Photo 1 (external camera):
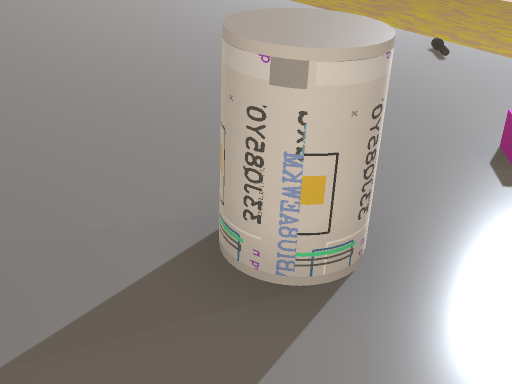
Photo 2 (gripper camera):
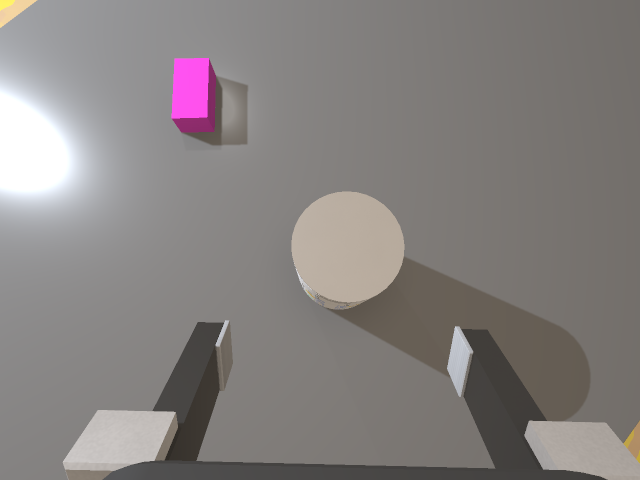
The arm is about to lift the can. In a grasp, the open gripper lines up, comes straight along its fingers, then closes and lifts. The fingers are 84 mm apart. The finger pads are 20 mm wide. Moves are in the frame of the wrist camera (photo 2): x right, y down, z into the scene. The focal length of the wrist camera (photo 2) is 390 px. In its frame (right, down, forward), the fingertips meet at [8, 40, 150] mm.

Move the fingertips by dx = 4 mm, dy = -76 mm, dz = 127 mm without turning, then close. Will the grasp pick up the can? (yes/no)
no
